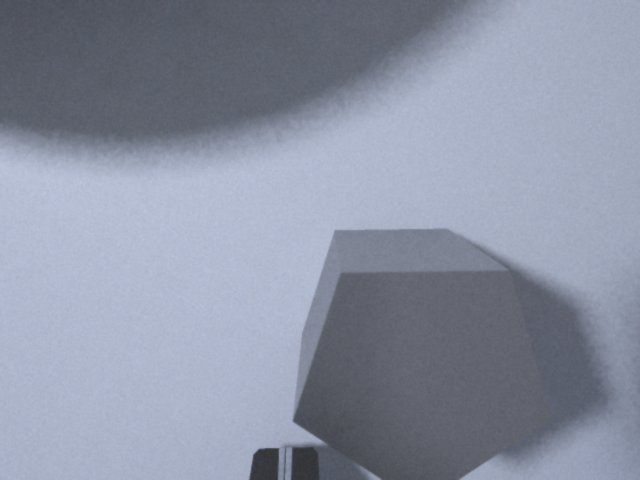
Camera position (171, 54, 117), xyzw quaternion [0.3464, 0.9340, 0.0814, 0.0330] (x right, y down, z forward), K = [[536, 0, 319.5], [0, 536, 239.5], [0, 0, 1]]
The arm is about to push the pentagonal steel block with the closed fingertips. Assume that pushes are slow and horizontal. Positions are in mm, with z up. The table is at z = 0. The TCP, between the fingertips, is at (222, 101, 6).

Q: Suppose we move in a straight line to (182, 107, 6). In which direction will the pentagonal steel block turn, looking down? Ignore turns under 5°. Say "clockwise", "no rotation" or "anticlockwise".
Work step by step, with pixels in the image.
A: The push goes from (286, 453) to (443, 364).
In the image, it goes mostly right.
The center of mass is at (403, 334). Projected to the push's height, it's at (393, 312).
The push's line passes below the center of mass.
Pushing right, below the center of mass, turns it counterclockwise.
Answer: anticlockwise
